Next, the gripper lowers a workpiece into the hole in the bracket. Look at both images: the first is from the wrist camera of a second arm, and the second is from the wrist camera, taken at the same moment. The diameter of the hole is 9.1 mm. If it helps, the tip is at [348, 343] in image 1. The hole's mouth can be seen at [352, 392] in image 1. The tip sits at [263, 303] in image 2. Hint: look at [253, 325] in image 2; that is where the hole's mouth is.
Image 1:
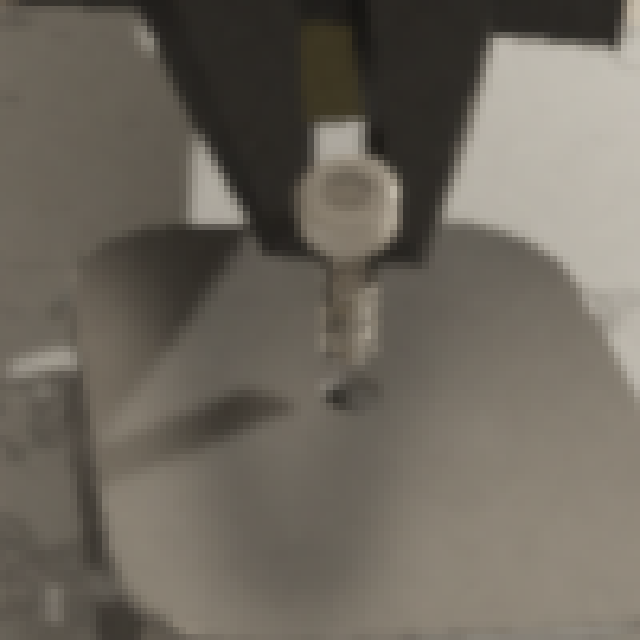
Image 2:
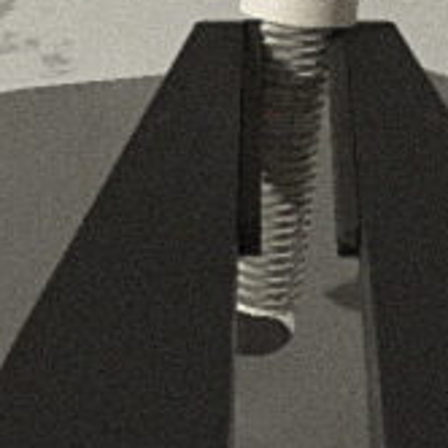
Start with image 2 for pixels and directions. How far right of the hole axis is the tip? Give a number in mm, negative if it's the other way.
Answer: 1
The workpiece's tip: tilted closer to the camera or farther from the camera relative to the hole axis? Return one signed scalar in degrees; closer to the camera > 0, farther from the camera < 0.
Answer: 23
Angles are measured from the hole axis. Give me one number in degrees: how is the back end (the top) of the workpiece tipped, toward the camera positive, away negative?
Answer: -23°
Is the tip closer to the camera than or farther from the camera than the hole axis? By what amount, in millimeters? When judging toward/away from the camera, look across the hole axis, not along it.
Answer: closer, 3 mm
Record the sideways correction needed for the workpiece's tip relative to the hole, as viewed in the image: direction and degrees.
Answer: Right, 7°
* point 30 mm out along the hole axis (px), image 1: [376, 214]
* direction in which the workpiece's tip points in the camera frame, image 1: [0.08, 0.43, 0.90]
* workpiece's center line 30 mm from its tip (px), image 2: [296, 26]
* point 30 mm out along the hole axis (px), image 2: [252, 104]
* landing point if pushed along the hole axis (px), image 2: [263, 346]
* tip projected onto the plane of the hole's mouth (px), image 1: [343, 378]
